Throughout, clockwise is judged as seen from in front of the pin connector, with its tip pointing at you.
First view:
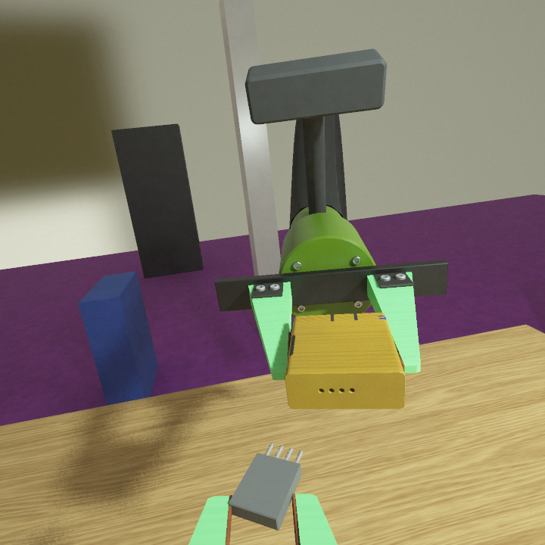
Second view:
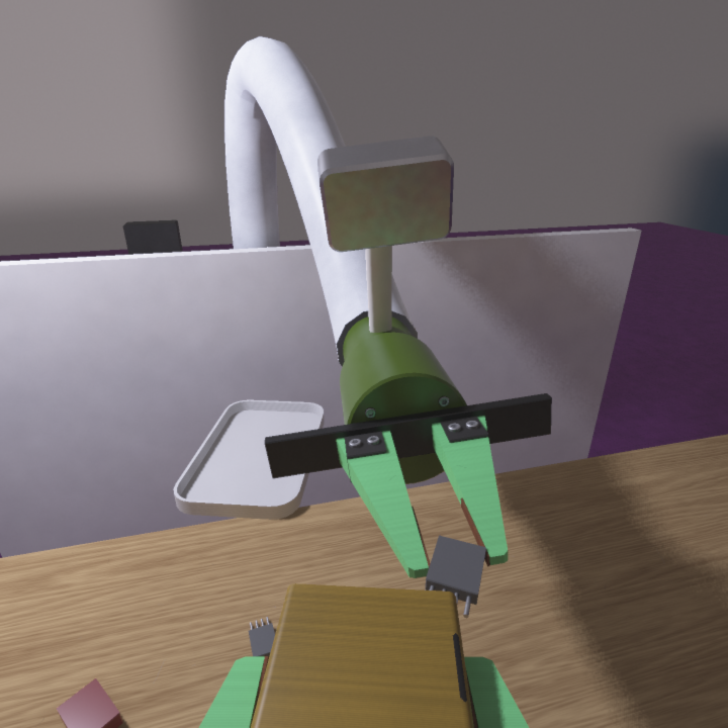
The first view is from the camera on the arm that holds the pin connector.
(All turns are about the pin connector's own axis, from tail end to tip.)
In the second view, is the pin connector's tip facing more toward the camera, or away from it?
Toward
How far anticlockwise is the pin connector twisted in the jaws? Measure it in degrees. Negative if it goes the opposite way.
-8
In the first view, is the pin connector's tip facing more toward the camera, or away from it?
Away
